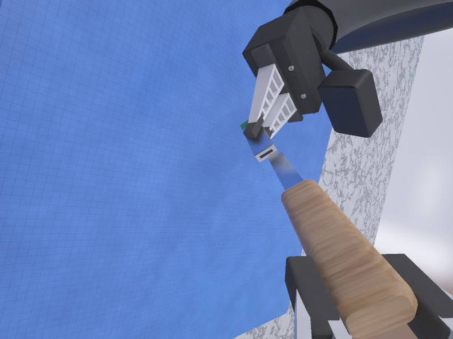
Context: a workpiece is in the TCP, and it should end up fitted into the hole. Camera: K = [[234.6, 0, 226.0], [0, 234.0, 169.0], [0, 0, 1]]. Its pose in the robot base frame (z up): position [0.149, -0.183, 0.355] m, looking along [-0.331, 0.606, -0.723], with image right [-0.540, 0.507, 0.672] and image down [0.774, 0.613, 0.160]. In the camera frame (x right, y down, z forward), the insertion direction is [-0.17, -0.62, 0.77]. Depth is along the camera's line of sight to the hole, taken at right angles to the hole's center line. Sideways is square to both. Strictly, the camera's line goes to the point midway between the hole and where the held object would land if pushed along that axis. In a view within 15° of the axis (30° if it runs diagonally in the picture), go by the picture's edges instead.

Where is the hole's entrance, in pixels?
(266, 153)

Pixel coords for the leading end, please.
(273, 153)

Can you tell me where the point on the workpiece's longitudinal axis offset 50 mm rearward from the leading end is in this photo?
(288, 177)

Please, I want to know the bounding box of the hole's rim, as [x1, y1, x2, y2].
[259, 148, 273, 158]

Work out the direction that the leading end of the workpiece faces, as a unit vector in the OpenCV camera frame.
[0.00, -0.35, 0.94]

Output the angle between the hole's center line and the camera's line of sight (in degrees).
40°

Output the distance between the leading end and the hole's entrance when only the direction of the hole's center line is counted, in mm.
7 mm

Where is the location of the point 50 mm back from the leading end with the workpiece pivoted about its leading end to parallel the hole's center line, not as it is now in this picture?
(299, 198)

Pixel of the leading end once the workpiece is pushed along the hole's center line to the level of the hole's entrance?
(270, 148)

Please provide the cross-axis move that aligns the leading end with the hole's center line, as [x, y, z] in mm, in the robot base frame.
[4.0, 2.9, -3.3]

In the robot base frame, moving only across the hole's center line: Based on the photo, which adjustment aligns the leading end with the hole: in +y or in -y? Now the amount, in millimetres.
+y, 3 mm

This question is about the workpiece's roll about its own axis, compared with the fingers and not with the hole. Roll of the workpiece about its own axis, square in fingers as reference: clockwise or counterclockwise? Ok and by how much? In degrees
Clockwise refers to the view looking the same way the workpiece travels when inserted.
Counterclockwise, 30°

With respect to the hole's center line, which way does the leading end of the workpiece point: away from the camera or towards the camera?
Away

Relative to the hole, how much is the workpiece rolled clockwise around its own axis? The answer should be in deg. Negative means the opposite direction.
+2

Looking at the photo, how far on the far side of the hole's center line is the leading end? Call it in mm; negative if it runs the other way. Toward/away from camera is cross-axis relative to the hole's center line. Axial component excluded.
-3

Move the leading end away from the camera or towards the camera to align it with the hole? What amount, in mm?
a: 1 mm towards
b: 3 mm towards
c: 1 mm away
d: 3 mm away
d

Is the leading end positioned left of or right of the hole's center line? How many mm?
Right, 5 mm

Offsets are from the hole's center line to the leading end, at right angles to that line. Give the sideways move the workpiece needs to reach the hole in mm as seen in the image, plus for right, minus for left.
-5 mm

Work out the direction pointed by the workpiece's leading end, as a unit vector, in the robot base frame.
[-0.58, 0.36, -0.73]

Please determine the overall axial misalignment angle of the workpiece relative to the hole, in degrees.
21°
